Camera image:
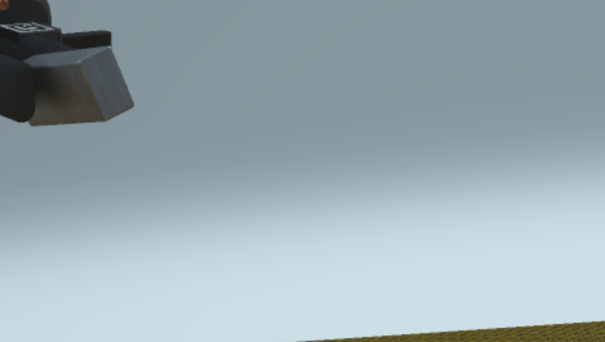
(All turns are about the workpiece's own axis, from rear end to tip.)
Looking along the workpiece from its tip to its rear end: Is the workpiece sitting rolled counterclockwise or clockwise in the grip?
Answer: counterclockwise
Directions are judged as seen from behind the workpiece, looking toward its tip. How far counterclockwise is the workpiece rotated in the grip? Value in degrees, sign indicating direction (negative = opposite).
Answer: -16.3
